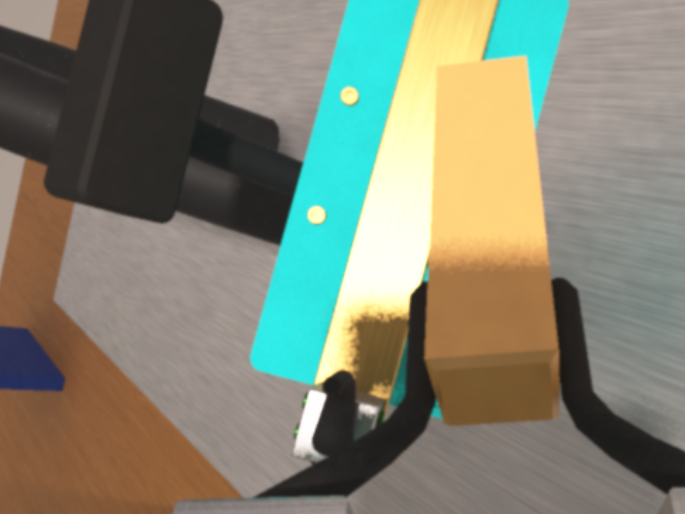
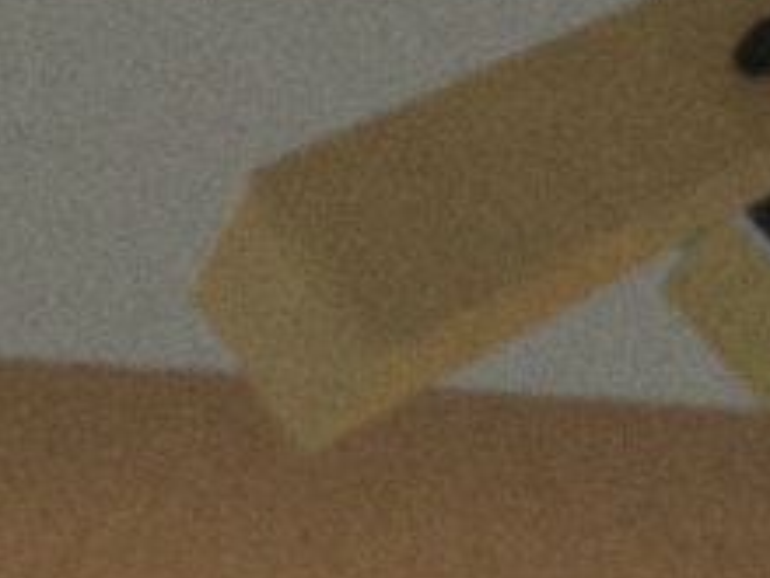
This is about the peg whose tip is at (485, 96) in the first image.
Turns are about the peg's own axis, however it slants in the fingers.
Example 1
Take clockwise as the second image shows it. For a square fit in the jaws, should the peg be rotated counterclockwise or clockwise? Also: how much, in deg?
6 degrees counterclockwise
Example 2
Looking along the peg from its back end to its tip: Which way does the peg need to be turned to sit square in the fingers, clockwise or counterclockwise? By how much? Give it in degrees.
6 degrees clockwise
